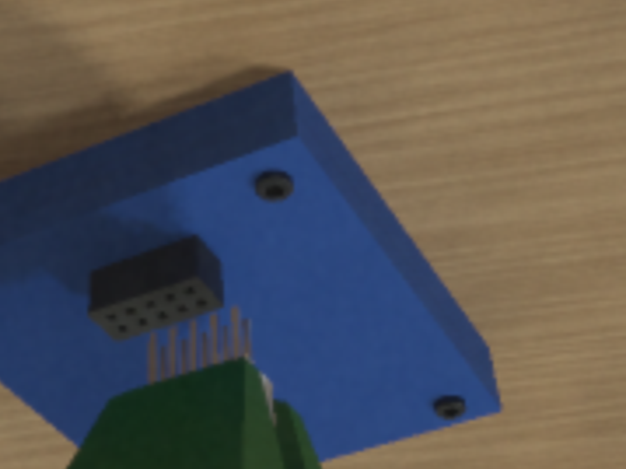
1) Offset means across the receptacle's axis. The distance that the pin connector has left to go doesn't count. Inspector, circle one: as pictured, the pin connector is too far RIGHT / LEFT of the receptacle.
Right

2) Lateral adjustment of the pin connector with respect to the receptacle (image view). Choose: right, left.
Left

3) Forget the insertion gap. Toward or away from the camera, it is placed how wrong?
Too much toward the camera

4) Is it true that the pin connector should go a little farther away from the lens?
Yes

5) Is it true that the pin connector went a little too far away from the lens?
No
